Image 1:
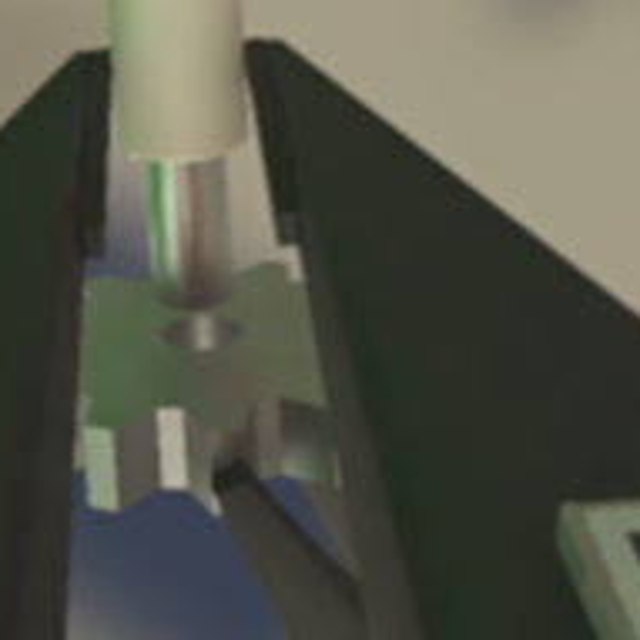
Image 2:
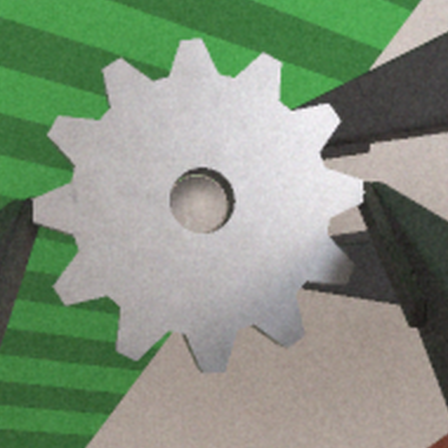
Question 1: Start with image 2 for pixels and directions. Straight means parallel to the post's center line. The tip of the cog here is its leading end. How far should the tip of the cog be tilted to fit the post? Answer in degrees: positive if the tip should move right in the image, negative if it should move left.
+6.4°
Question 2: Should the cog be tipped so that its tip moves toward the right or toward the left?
Its tip should move toward the right.
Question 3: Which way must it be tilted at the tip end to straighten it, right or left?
right
